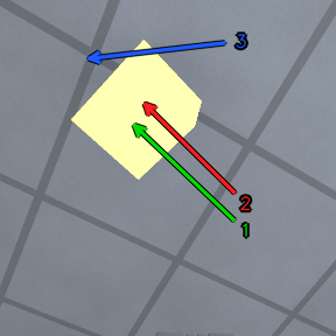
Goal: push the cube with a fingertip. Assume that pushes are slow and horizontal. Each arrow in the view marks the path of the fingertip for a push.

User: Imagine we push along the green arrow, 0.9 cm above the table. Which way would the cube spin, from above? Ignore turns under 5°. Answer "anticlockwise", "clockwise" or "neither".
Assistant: clockwise
